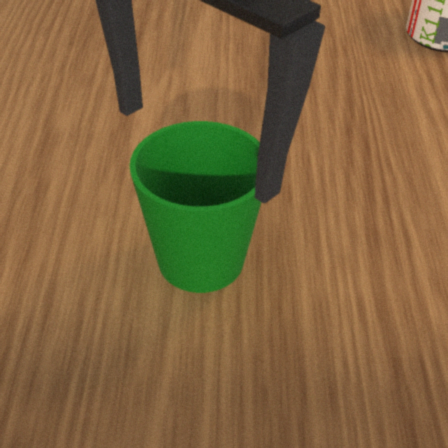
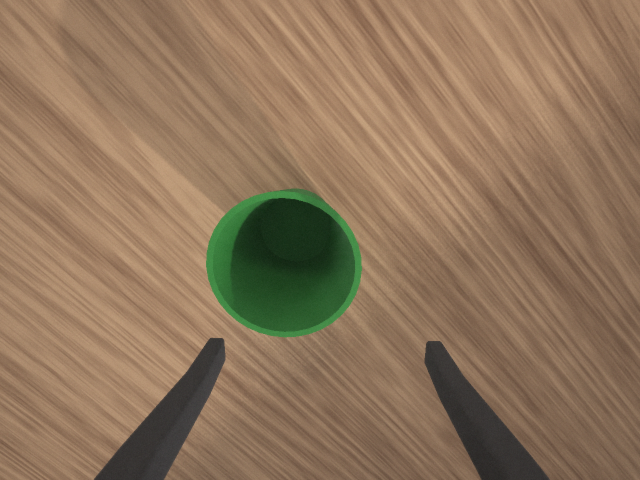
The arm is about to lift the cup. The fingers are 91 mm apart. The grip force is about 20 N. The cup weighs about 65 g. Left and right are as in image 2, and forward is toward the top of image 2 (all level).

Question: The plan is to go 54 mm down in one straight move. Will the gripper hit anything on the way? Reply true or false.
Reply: true
